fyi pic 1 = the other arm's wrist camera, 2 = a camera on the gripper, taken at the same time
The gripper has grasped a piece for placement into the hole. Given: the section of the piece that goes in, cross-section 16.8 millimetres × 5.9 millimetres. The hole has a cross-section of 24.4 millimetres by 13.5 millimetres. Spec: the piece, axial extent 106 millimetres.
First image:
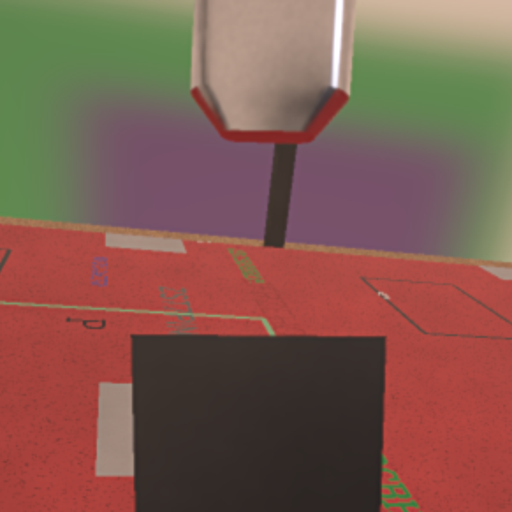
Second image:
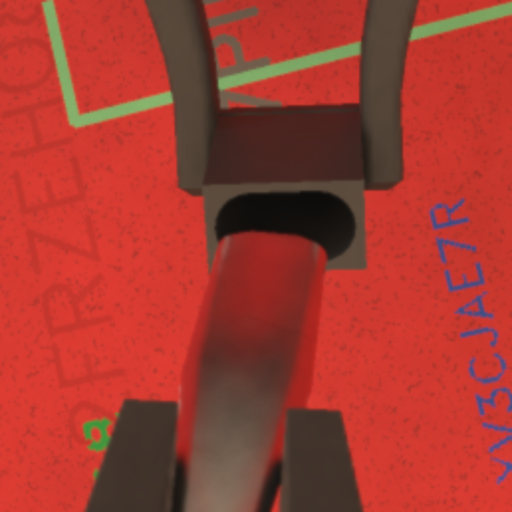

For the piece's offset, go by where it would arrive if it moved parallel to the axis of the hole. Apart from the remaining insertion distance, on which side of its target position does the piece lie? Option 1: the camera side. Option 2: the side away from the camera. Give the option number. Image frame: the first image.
1

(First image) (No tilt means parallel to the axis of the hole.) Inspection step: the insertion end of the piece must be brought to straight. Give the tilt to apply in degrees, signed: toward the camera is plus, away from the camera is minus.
-1.6°

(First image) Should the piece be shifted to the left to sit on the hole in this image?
Yes

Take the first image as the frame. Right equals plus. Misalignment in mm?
0.6 mm

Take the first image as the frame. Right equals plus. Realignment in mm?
-0.6 mm

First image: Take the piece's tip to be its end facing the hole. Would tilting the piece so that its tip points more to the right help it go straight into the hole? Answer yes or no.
yes

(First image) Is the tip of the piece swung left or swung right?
It's swung left.

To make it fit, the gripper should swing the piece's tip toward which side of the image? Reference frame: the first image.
Right
